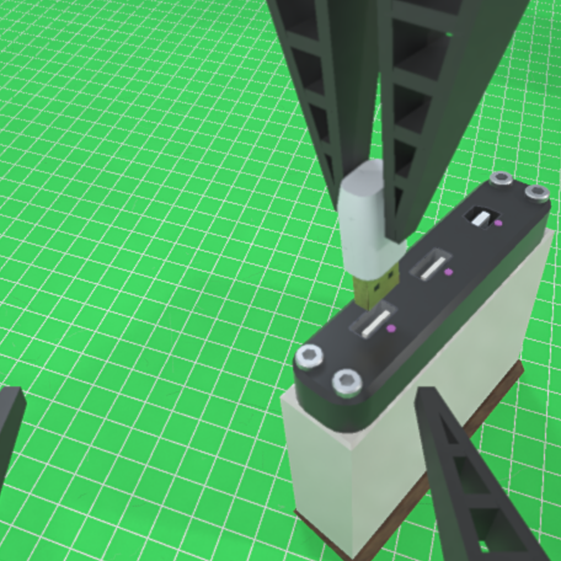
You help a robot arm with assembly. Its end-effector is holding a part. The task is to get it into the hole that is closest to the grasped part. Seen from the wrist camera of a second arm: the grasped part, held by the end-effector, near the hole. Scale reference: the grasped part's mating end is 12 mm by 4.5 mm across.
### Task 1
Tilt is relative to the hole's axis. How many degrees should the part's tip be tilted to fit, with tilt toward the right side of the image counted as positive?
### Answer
-4°

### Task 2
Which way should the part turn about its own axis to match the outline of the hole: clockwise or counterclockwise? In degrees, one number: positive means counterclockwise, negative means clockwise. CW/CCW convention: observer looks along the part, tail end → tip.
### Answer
+1

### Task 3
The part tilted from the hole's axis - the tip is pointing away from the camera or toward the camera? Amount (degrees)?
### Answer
Away, 1 degree
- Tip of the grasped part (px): (377, 293)
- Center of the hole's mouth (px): (373, 318)
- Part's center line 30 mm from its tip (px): (371, 198)
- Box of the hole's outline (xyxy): [349, 299, 397, 338]
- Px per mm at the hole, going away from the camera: 3.0
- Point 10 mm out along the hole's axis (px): (374, 291)
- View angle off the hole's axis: 41 degrees
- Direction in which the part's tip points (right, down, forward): [0.17, 0.70, 0.69]
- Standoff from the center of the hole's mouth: 8.5 mm
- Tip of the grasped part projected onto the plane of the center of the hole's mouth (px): (376, 315)
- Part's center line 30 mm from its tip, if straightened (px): (380, 196)
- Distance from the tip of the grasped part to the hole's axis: 1.2 mm
